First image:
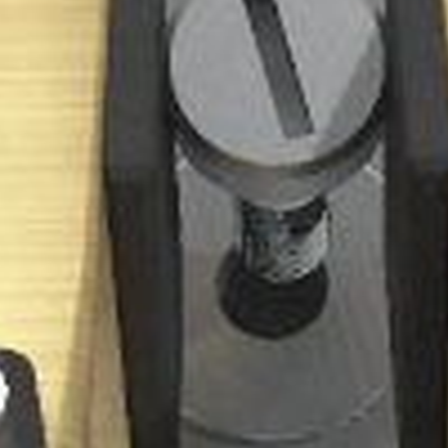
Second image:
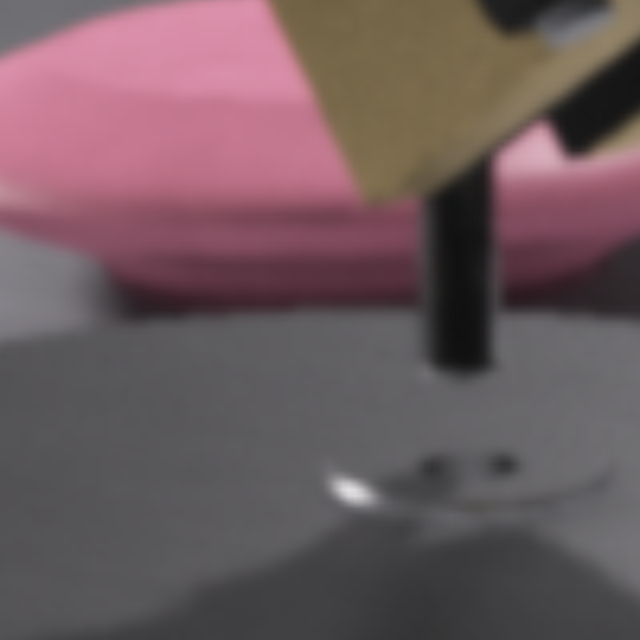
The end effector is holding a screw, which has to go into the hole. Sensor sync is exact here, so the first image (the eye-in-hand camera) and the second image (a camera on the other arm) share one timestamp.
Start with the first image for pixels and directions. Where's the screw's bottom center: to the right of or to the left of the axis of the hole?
Right
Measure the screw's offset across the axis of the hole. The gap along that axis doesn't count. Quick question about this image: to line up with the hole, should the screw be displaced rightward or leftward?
It should be displaced leftward.
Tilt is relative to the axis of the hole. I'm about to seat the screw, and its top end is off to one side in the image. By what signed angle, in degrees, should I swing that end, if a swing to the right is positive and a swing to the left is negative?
-1.5°
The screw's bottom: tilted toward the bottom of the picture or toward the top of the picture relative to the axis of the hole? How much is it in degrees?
Down, 0.2°
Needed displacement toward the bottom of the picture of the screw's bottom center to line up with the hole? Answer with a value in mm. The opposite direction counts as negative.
1.8
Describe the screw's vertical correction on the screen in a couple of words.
Move it down
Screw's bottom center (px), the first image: (283, 235)
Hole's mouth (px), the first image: (272, 284)
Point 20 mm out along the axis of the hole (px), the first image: (258, 214)
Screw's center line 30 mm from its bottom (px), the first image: (278, 104)
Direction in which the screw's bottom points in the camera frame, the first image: [-0.08, 0.22, 0.97]
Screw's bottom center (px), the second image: (459, 370)
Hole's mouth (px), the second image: (469, 465)
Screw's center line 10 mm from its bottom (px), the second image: (458, 237)
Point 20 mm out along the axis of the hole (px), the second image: (463, 199)
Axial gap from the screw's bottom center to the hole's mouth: 6.7 mm
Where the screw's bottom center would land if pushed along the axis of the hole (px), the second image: (461, 458)
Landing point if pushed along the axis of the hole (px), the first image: (286, 258)
